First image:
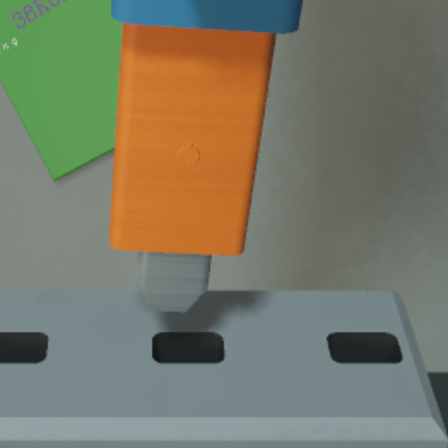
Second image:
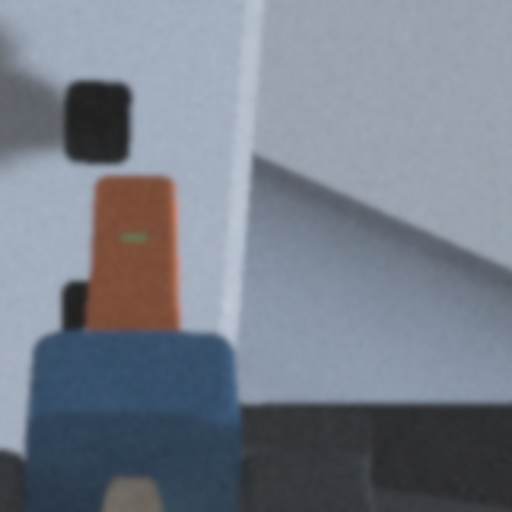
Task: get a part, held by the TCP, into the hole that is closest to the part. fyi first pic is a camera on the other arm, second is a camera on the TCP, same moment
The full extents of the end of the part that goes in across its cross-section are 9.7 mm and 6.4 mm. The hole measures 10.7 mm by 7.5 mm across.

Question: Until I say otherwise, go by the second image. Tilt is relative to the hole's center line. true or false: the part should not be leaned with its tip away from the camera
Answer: true
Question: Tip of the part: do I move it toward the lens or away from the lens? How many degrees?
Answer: Toward the lens, 4°
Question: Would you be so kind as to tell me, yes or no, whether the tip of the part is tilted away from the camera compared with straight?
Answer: Yes
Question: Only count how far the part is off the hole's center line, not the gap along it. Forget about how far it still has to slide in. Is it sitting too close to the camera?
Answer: No
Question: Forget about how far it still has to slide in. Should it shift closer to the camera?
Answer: Yes
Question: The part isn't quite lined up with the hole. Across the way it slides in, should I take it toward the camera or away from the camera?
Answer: toward
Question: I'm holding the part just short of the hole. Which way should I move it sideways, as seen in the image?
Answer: Left.
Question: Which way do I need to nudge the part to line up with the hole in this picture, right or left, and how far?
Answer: Left, 4.0 mm
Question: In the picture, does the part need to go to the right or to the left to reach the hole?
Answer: It needs to go to the left.
